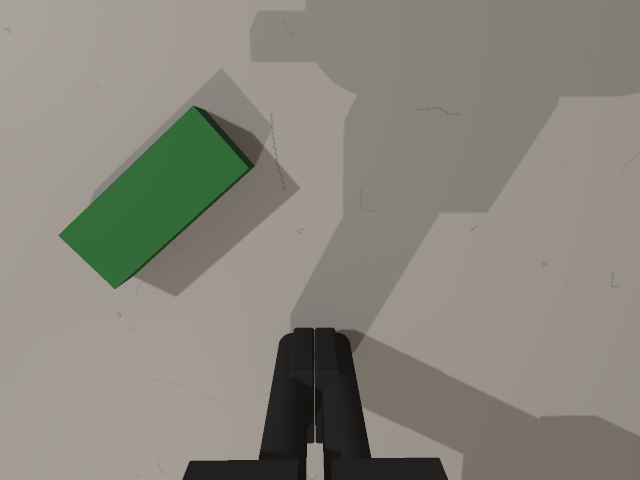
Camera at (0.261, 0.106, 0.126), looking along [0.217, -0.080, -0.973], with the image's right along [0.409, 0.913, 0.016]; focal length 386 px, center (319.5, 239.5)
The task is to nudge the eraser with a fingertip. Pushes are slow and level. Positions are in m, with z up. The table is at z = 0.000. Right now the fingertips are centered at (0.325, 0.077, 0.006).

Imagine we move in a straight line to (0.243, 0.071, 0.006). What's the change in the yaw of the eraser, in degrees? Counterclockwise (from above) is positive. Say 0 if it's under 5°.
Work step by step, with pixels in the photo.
The push goes from (314, 357) to (183, 140).
In the photo, it goes mostly up.
The center of mass is at (160, 199).
The push's line passes right of the center of mass.
Pushing up, right of the center of mass, turns it counterclockwise.
Answer: 49

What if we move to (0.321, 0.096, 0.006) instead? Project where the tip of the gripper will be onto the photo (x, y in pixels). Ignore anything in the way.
(360, 327)

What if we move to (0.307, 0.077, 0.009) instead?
(292, 316)
